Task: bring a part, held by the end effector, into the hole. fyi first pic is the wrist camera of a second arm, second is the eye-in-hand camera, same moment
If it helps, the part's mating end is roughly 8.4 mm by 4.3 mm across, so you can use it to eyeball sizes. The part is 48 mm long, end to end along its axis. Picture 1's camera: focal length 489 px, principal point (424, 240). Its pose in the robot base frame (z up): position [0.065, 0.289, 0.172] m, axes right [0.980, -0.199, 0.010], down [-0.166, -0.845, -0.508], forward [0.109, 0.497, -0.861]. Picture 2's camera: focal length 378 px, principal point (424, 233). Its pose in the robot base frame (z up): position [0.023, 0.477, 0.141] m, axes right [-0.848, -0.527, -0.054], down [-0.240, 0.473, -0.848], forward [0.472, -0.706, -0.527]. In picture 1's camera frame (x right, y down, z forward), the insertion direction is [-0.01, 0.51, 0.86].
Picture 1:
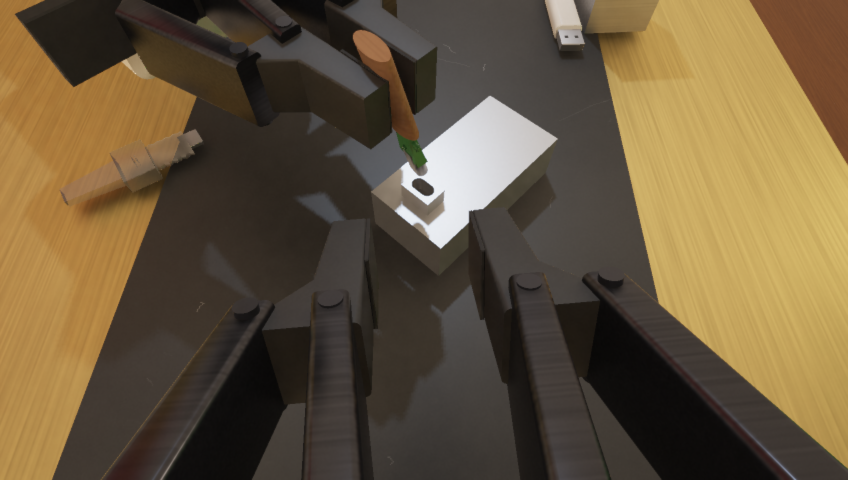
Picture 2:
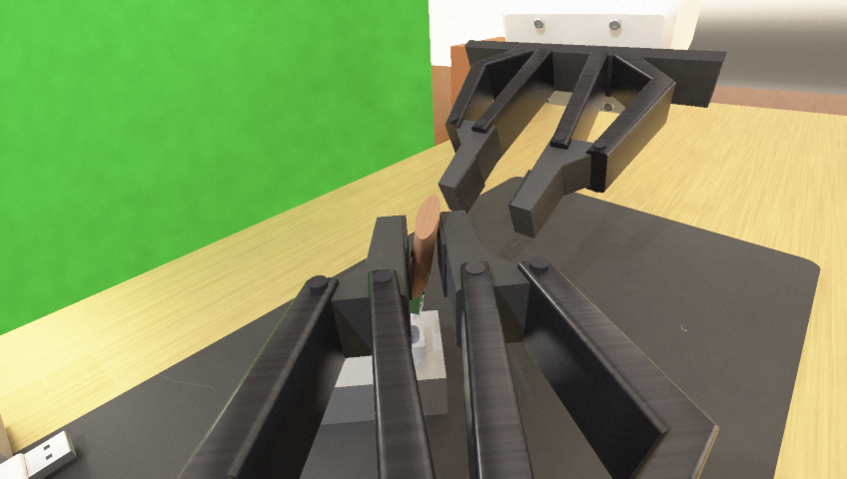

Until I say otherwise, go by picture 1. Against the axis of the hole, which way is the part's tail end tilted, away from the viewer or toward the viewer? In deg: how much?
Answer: Away, 4°

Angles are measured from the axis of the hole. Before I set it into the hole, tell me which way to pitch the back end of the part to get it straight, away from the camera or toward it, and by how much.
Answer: Toward the camera by 4°

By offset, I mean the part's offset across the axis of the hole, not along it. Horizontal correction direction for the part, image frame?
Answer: right

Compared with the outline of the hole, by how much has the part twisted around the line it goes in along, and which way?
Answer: Clockwise, 15°.

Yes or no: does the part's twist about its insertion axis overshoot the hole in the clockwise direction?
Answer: Yes

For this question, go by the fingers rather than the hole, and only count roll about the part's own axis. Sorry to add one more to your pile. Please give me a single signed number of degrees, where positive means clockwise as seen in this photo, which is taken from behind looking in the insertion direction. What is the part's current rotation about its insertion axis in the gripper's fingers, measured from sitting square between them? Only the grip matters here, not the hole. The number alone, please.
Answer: 17

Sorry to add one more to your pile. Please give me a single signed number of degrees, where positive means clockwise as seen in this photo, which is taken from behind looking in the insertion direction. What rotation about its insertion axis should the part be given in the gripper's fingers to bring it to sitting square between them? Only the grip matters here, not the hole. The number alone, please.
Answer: -17

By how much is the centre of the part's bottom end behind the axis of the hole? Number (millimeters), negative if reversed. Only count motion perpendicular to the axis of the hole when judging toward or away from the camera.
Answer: -2

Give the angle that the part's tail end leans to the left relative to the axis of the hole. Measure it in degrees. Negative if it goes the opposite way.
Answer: 15

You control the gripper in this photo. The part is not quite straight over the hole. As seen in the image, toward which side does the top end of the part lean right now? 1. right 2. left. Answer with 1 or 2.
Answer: 2
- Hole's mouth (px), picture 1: (422, 187)
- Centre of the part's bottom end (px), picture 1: (419, 168)
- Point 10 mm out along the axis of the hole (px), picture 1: (423, 169)
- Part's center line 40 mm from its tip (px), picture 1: (381, 71)
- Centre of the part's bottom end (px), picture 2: (415, 310)
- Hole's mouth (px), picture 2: (412, 334)
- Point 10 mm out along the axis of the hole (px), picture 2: (410, 315)
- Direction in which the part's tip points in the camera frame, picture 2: [-0.09, 0.70, 0.71]
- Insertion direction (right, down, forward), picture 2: [0.05, 0.85, 0.53]
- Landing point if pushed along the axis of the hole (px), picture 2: (417, 333)
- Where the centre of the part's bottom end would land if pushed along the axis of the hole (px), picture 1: (419, 190)

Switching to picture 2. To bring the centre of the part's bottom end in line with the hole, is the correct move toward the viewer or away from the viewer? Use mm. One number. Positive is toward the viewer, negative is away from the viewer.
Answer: 0
